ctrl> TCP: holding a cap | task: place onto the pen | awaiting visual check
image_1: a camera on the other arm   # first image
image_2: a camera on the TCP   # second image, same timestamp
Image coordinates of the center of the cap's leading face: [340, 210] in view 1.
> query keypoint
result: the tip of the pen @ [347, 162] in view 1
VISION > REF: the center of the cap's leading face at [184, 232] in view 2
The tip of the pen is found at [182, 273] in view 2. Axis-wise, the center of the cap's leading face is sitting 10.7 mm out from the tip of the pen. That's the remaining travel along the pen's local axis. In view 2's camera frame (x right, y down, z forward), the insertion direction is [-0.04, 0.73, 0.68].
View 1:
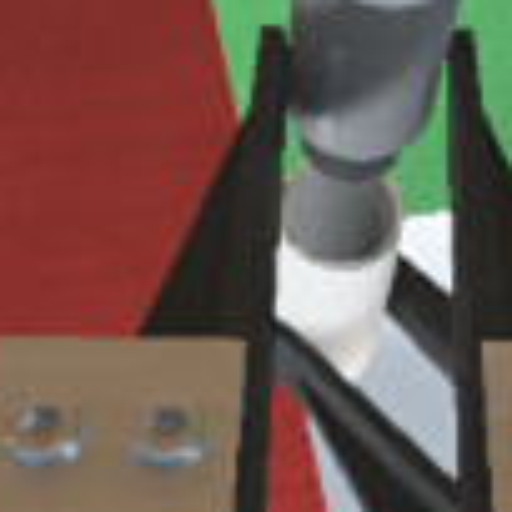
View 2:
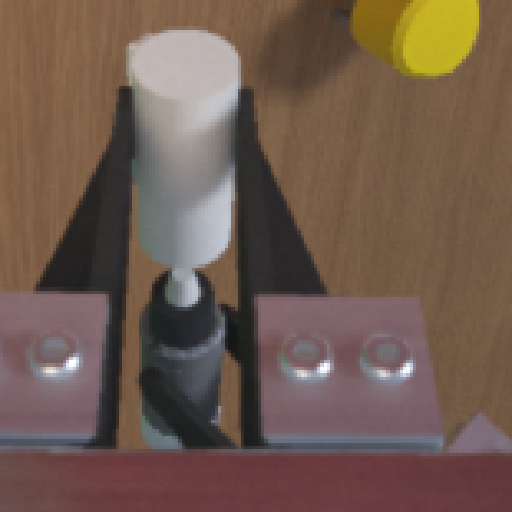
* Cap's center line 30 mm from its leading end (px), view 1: [322, 318]
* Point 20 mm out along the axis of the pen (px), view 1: [332, 245]
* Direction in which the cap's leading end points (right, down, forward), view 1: [0.09, -0.52, -0.85]
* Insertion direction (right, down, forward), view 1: [0.09, -0.53, -0.84]
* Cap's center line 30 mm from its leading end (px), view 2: [185, 93]
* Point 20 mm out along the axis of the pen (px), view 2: [184, 191]
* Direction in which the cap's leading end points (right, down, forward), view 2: [-0.03, 0.73, 0.68]
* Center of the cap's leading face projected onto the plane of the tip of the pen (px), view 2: [183, 274]
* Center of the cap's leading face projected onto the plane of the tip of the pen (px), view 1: [348, 164]
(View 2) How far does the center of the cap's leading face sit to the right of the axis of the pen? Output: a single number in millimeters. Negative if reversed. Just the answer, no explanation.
0.0
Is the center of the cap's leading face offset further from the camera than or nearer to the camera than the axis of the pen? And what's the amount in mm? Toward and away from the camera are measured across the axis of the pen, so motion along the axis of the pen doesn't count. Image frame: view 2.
Nearer, 0.3 mm
